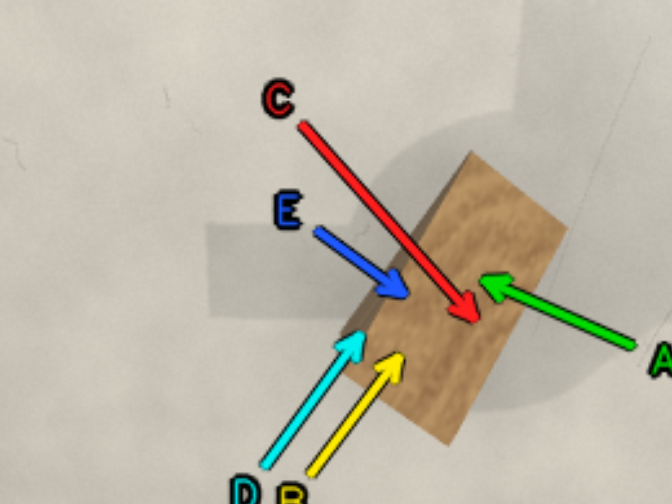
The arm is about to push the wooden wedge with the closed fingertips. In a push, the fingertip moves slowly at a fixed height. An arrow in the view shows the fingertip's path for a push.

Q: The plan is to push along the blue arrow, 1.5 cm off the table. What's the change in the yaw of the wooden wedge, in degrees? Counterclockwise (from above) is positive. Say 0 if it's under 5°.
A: 0
